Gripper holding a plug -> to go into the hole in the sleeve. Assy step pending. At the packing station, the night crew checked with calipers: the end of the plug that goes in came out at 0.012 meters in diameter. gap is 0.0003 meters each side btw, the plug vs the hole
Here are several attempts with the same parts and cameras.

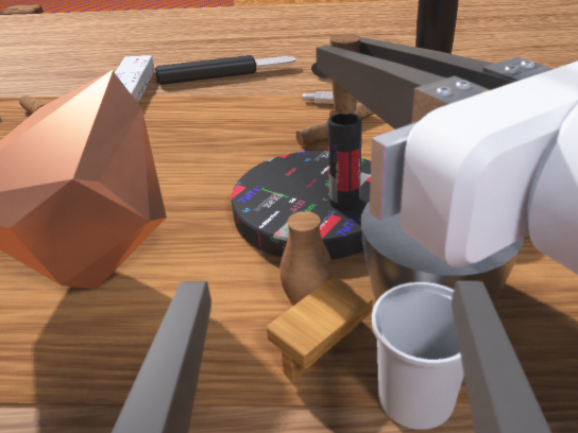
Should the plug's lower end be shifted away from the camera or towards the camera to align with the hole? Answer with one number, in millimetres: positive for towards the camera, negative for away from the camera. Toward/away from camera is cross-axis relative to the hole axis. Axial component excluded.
0.0
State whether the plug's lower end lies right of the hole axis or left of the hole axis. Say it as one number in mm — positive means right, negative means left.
0.0
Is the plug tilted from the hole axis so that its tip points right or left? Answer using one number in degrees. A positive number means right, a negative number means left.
0
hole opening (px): (345, 119)

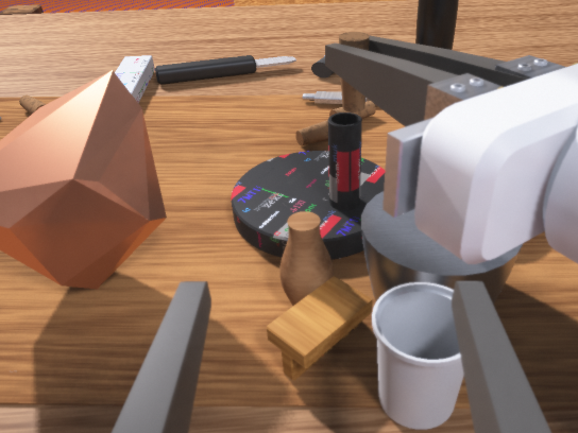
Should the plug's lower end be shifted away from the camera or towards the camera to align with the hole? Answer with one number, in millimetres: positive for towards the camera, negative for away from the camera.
-0.2
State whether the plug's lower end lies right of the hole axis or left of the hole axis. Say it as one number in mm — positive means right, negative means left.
4.0
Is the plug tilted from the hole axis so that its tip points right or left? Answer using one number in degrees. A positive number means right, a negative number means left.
0
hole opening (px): (345, 119)

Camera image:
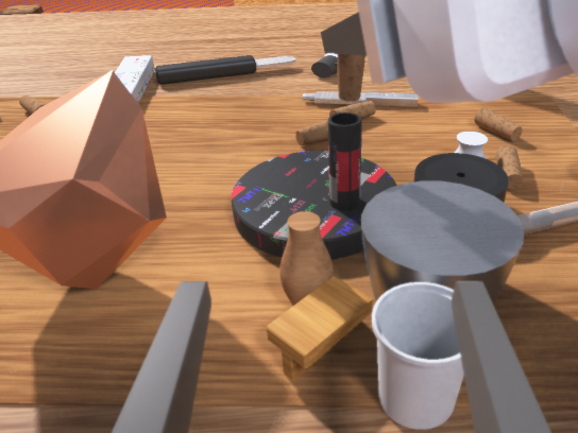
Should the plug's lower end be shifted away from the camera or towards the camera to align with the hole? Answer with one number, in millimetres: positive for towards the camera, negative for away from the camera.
3.4
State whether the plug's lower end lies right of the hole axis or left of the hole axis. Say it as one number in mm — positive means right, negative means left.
2.0
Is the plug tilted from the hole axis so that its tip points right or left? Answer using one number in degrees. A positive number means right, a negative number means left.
-2
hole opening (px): (345, 119)

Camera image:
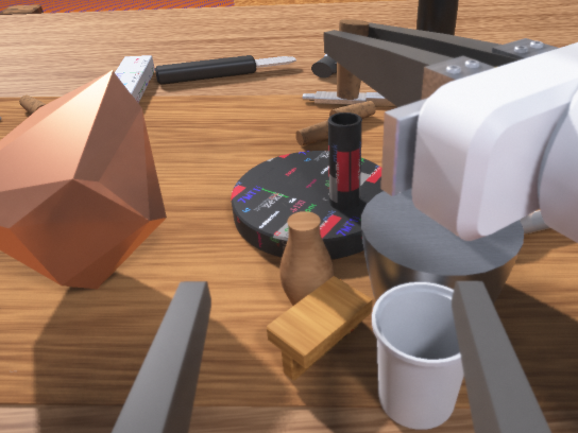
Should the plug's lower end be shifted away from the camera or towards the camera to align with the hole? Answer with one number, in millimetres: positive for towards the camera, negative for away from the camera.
3.0
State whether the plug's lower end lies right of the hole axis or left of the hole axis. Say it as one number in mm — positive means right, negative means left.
1.1
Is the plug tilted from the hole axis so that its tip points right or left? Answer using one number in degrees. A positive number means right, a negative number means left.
-5
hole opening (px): (345, 119)

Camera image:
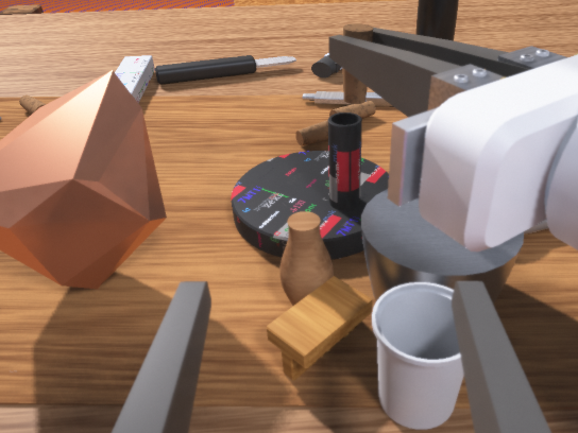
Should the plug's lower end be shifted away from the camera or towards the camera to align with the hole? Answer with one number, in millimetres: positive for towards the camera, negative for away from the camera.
3.1
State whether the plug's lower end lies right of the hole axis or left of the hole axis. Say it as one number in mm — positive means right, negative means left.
4.4
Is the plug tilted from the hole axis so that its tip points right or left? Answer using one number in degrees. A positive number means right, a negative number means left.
-2
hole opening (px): (345, 119)

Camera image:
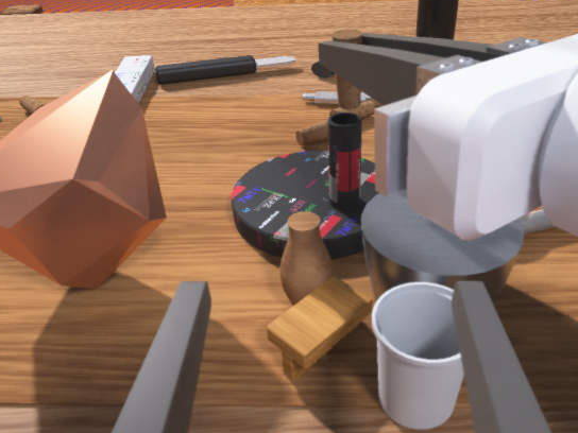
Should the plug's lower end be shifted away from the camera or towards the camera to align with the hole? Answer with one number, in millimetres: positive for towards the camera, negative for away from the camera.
1.7
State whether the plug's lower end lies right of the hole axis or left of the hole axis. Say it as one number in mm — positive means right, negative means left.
2.0
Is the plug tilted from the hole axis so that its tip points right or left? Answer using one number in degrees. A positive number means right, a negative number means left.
2
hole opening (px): (345, 119)

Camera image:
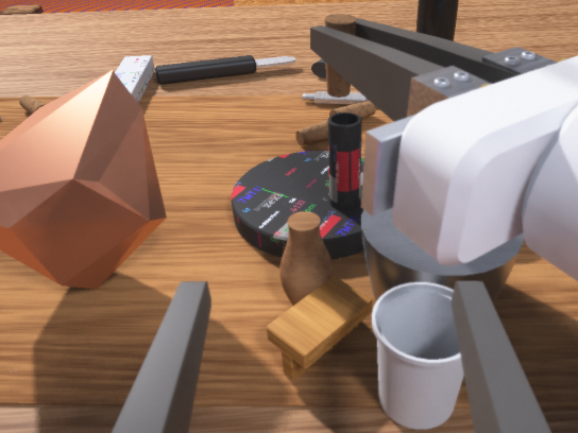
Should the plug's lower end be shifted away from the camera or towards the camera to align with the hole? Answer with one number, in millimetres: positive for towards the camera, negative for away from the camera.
-1.7
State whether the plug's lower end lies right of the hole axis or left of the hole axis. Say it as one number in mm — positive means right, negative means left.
-2.9
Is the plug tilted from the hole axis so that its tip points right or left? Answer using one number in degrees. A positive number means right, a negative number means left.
-2
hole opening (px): (345, 119)

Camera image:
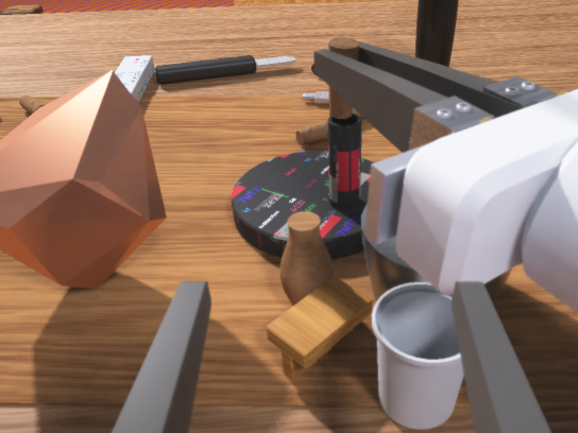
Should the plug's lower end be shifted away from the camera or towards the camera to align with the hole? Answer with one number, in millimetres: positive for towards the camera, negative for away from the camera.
-3.6
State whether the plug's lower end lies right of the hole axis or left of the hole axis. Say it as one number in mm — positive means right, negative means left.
-1.9
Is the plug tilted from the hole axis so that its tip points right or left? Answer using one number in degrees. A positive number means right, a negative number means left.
-3
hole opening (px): (345, 119)
